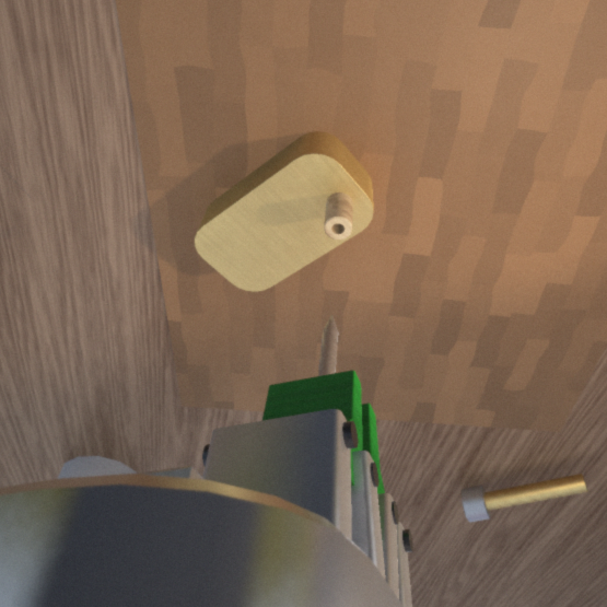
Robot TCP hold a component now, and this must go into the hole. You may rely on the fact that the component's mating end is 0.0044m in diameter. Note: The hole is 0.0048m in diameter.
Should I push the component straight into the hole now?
Yes. It's lined up and straight, so slide it straight in.
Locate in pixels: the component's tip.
[331, 316]
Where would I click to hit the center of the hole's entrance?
[338, 228]
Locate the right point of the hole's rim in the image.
[344, 229]
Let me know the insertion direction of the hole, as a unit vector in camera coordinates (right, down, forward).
[0.02, -0.59, 0.81]
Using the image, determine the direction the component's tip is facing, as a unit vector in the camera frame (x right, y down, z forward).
[0.05, -0.59, 0.81]
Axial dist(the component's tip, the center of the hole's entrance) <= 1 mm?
no
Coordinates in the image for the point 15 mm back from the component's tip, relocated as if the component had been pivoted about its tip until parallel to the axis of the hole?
[329, 355]
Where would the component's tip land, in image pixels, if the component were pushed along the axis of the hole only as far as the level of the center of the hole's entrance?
[336, 228]
